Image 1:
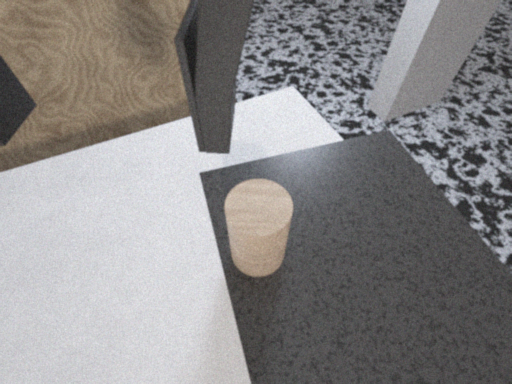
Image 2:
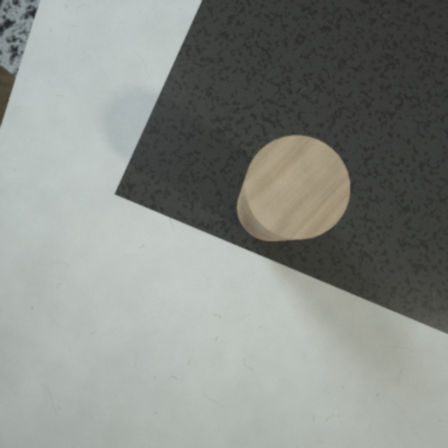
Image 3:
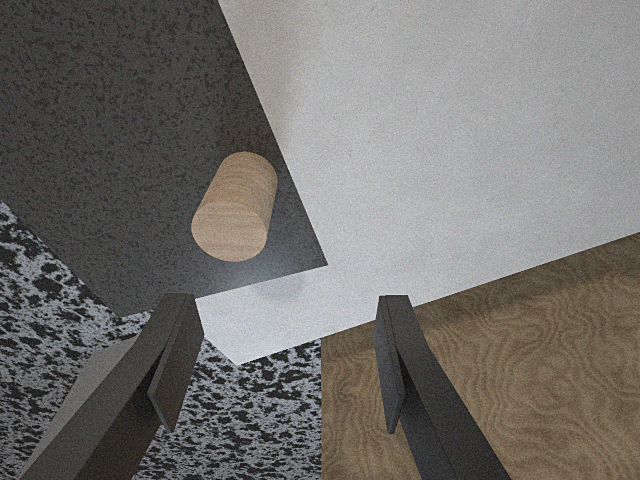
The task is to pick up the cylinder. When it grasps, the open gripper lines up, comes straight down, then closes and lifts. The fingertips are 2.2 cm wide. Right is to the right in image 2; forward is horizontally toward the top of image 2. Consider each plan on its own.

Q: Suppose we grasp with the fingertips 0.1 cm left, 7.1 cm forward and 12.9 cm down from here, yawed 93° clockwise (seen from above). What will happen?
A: It's held firmly, and lifts cleanly.

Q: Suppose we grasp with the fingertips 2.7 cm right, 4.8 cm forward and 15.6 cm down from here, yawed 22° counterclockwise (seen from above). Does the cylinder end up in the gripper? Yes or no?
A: No

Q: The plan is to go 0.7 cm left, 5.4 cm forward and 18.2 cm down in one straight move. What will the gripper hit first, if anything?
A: The cylinder

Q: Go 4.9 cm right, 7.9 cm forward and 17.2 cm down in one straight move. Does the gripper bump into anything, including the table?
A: Yes.

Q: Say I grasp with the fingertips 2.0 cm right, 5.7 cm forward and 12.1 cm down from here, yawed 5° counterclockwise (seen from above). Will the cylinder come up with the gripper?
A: No.

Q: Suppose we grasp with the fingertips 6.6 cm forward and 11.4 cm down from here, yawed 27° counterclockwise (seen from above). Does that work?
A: No.

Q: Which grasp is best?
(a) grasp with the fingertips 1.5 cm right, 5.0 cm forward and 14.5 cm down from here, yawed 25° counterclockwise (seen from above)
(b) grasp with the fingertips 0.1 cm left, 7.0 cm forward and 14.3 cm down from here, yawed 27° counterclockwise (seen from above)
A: (b)

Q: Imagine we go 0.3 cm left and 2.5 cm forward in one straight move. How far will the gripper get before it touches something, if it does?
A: All the way

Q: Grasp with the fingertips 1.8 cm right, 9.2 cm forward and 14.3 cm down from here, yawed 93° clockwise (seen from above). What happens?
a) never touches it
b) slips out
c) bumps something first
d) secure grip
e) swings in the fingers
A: b

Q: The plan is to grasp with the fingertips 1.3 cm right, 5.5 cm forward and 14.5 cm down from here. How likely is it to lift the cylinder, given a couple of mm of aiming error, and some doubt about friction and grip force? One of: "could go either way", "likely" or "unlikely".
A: could go either way

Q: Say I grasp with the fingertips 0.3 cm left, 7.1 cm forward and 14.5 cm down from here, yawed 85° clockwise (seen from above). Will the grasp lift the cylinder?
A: Yes

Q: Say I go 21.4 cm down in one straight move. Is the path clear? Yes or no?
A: No

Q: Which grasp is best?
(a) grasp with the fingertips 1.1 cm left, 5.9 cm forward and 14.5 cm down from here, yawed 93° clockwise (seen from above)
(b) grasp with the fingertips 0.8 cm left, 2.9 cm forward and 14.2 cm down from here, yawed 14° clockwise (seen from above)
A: (a)

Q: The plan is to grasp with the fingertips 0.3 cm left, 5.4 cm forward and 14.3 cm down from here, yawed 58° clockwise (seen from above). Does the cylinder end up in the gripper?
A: Yes

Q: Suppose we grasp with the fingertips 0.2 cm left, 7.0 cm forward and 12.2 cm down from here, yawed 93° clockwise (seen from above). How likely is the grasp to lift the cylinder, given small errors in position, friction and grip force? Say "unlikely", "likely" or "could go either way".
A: likely
